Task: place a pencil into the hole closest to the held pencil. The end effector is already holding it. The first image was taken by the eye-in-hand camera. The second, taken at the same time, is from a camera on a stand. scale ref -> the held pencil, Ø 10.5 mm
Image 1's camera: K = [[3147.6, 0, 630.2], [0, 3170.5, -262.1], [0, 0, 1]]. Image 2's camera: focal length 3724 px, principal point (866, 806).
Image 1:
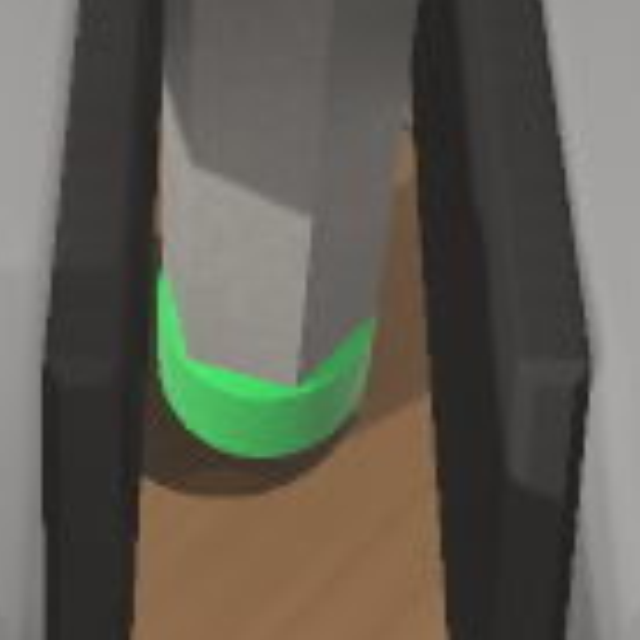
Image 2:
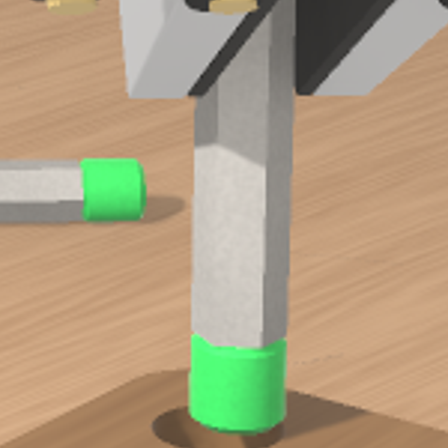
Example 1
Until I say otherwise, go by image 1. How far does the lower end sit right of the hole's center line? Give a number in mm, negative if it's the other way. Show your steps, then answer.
Lower end at (263, 362), hole at (226, 355)
Gap along the axis ≈ 1.2 mm
Pushed straight in, it lands at (263, 370)
Its miss has a component of 37.8 px right
Scale that way ≈ 19.77 px/mm
Offset = 37.8 / 19.77 = 1.9 mm
=> 1.9
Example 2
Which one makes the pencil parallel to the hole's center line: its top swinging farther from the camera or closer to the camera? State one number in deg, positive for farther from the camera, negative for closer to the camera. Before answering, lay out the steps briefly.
If it were straight, the pencil would be seen about 20° from end-on
It's seen about 20° from end-on
Its top leans 20 - 20 = 0°
=> 0
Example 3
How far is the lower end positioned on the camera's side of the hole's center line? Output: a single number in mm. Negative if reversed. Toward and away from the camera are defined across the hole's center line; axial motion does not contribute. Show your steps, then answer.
Image 1: lower end at (263, 362), hole at (226, 355)
Image 2: lower end at (237, 420), hole at (218, 428)
Let g be the gap along the axis, d the offset away from image 1's camera, and s the offset to the right in image 1
s ≈ 1.9 mm
In image 1 it looks -0.3 mm out along the axis: 0.34 g + 0.94 d - 0.02 s = -0.3
In image 2 it looks 1.0 mm out along the axis: 0.93 g + 0.37 d + 0.07 s = 1.0
Solving: g = 1.2 mm, d = -0.7 mm
=> 0.7
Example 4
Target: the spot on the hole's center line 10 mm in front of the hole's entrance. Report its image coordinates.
(229, 281)
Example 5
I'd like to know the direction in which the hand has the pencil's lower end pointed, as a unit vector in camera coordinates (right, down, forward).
[-0.12, 0.52, 0.85]
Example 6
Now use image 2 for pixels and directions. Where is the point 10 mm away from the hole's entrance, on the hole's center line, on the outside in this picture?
(220, 344)
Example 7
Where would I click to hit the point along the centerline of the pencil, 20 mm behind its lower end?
(241, 250)
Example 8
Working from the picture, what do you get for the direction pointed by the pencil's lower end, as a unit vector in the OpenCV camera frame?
[-0.10, 0.89, 0.45]
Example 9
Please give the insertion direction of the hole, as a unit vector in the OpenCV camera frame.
[-0.10, 0.89, 0.45]
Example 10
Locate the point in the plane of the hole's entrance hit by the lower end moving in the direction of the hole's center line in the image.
(236, 430)
